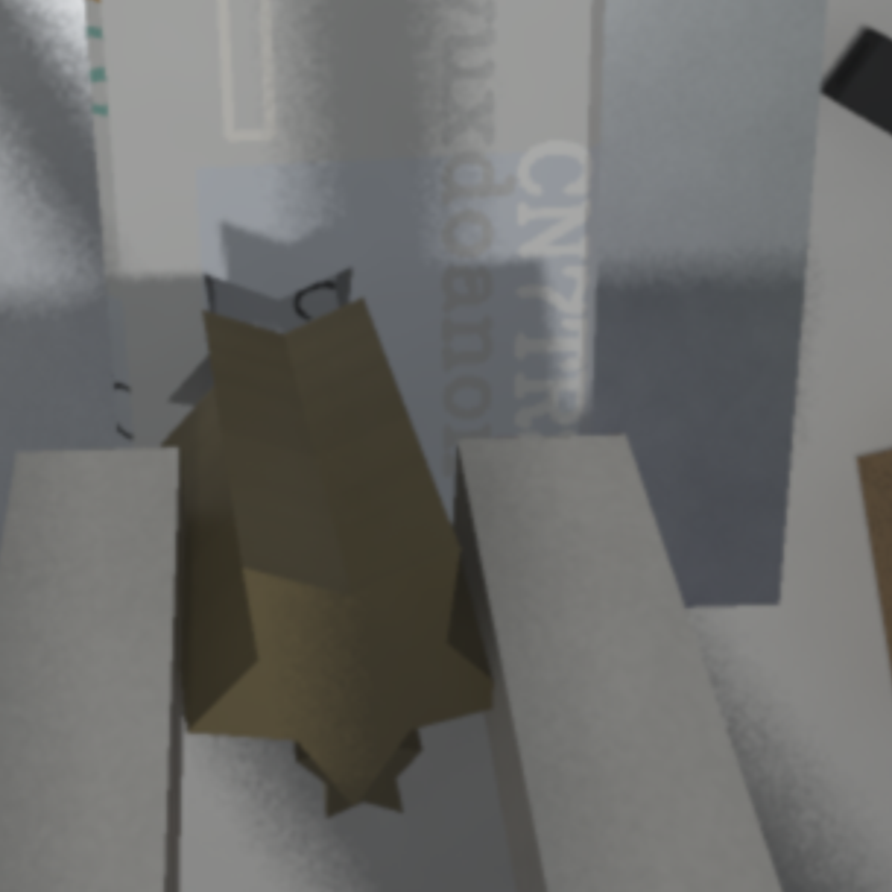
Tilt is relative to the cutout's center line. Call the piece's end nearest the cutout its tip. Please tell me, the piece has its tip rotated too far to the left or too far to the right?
Too far to the left.

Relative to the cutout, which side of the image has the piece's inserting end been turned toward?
Left

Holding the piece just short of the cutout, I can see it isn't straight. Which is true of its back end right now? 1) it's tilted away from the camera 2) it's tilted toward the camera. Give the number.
1

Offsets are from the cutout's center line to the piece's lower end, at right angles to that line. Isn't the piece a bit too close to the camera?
Yes

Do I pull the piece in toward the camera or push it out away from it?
Push it out away from the camera, 8 mm.
